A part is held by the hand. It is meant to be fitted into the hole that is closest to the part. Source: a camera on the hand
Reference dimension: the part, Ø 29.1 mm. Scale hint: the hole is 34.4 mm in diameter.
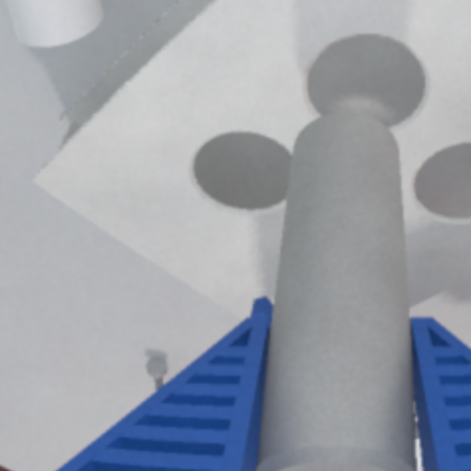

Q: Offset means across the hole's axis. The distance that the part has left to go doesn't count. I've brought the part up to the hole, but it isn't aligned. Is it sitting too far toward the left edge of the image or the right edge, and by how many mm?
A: The left edge, 6.2 mm
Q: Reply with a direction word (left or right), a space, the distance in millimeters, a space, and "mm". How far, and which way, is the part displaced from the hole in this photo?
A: left 6.2 mm
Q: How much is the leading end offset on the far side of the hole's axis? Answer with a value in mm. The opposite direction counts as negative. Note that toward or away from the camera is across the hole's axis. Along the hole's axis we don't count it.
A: +8.2
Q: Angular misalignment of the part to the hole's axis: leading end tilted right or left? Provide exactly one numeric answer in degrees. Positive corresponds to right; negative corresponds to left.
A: +1
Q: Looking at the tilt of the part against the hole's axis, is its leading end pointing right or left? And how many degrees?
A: Right, 1 deg
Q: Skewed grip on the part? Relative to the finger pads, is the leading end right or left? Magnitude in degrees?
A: Right, 1 deg
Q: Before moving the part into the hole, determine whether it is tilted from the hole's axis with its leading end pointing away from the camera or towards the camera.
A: Away
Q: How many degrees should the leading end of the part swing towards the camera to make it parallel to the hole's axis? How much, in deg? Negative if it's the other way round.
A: +2
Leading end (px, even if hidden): (346, 151)
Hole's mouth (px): (366, 88)
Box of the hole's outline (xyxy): [306, 37, 425, 135]
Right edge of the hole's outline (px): (425, 87)
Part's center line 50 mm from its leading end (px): (341, 291)
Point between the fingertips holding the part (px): (339, 332)
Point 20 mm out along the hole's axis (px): (368, 131)
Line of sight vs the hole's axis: 35 deg
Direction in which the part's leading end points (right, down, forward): [0.03, -0.64, 0.77]
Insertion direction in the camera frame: [0.00, -0.67, 0.75]
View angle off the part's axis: 38 deg
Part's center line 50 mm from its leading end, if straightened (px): (347, 296)
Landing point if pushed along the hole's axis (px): (345, 112)
